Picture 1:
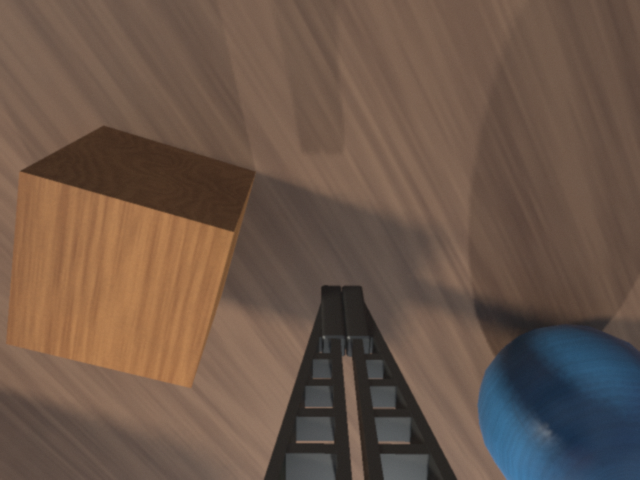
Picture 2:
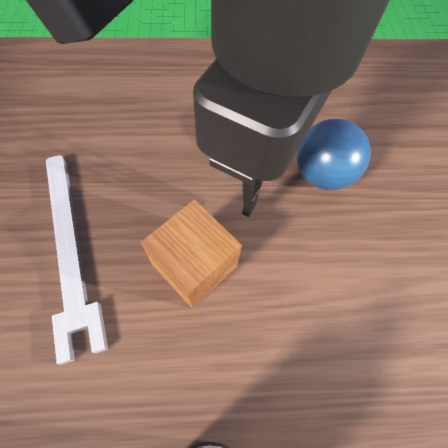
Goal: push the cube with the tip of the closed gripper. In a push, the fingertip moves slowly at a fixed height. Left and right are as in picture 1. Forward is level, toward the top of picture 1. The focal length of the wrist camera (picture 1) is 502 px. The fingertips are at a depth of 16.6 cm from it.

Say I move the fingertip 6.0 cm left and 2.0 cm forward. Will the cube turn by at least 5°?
No

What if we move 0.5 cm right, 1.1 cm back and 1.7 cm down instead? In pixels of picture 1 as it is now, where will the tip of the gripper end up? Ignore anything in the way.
[351, 296]

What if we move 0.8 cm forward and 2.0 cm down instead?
[339, 246]

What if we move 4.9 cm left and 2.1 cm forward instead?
[186, 236]
